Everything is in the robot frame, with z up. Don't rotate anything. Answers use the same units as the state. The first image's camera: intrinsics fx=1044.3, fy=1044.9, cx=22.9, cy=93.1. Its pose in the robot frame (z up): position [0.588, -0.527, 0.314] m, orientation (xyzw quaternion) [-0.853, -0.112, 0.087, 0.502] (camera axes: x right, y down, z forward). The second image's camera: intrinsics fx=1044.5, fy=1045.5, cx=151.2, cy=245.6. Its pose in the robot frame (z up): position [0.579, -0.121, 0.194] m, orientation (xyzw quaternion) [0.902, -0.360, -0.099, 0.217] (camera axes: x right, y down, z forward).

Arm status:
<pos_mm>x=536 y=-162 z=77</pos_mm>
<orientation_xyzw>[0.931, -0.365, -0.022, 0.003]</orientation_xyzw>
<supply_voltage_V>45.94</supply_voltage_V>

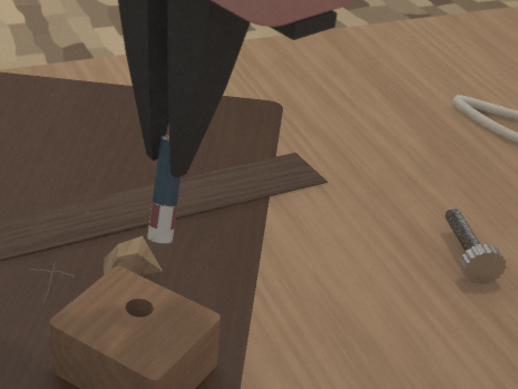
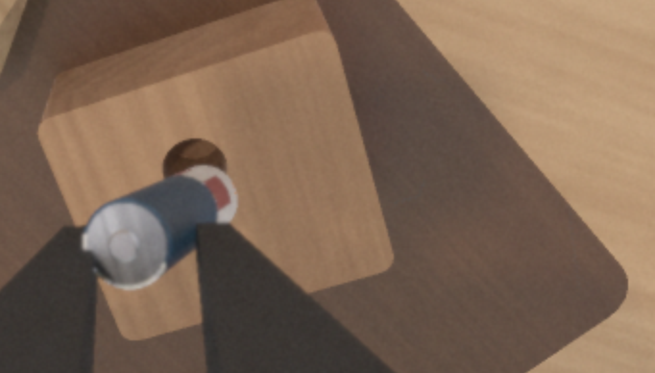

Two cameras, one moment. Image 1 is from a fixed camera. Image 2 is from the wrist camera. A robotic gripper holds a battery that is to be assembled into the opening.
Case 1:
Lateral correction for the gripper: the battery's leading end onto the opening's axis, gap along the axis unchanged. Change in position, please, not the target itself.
x=-7 y=-6 z=0
